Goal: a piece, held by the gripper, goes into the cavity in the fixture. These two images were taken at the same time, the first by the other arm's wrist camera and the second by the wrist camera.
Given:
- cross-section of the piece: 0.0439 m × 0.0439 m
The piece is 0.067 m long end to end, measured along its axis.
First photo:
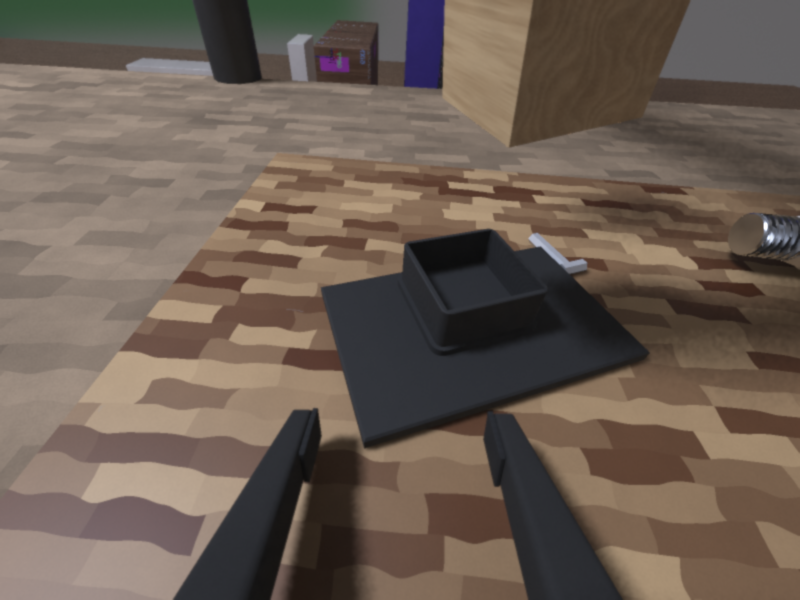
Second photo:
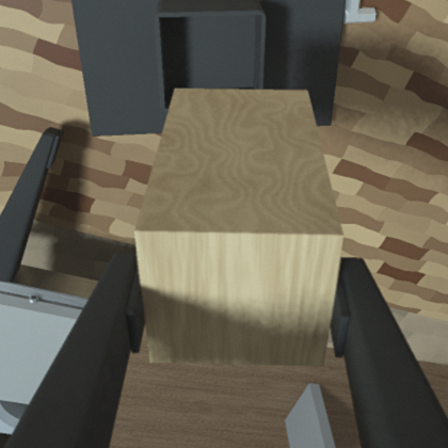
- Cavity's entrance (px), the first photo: (472, 264)
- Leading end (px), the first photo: (533, 106)
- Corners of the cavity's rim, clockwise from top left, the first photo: (407, 243), (491, 229), (545, 288), (447, 310)
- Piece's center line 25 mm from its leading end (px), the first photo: (552, 7)
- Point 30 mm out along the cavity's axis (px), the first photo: (487, 205)
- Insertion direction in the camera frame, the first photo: [-0.05, 0.71, 0.70]
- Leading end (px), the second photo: (240, 145)
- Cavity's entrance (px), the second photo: (211, 63)
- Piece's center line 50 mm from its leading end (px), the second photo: (238, 250)
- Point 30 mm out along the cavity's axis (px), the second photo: (215, 92)
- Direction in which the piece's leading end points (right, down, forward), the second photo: [0.02, -0.47, 0.88]
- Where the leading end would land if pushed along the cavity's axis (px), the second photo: (224, 68)
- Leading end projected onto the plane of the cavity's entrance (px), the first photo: (487, 266)

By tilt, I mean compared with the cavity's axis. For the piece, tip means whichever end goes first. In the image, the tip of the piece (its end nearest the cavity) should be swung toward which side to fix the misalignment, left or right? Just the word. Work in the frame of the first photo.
left

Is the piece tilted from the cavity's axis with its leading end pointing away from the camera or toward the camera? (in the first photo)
Away

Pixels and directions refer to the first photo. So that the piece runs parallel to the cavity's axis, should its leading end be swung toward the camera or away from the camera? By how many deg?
Toward, 4°

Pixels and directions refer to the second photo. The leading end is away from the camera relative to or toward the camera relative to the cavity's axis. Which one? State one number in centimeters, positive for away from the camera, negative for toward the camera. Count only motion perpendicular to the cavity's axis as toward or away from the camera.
0.38

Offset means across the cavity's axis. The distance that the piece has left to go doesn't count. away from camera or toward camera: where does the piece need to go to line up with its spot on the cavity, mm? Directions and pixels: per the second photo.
toward camera, 3.8 mm

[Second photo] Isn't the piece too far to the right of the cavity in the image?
Yes

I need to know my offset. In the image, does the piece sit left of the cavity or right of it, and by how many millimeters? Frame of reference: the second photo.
Right of it, 5.6 mm
